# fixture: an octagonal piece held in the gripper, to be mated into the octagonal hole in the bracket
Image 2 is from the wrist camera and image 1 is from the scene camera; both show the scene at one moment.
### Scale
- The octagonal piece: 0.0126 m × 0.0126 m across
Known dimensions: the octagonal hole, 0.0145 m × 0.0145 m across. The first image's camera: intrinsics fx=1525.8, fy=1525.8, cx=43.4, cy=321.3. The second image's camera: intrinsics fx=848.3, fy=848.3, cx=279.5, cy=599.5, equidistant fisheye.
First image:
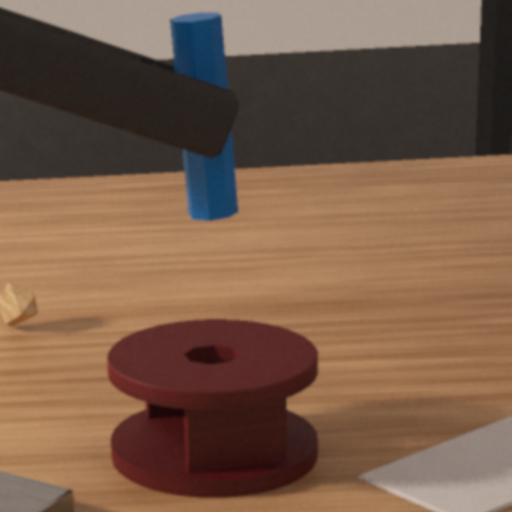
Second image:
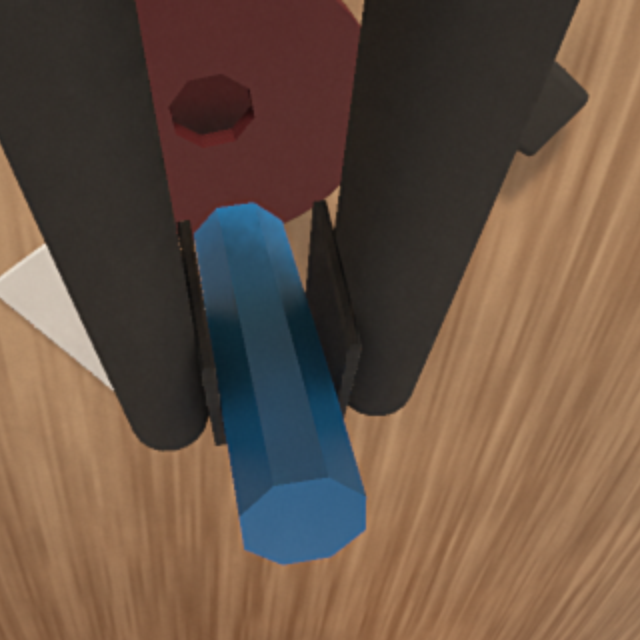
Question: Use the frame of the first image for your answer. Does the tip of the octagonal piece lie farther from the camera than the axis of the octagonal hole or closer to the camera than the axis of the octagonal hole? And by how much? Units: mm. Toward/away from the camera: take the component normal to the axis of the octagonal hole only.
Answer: closer, 0.2 mm
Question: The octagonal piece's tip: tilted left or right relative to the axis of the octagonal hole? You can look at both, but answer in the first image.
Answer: right
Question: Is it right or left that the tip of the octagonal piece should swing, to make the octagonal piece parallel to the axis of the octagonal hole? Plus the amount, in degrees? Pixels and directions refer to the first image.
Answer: left, 4 deg
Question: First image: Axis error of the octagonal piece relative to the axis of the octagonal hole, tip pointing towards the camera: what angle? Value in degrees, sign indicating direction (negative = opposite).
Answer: -1
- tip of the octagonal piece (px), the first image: [213, 213]
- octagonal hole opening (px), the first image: [211, 354]
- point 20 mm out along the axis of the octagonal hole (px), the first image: [210, 286]
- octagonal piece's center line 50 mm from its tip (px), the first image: [196, 28]
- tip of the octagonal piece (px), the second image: [239, 242]
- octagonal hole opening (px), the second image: [212, 111]
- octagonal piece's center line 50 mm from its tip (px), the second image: [299, 500]
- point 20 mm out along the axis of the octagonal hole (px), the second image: [225, 164]
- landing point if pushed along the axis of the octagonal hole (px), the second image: [210, 117]
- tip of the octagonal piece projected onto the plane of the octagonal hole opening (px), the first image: [216, 354]
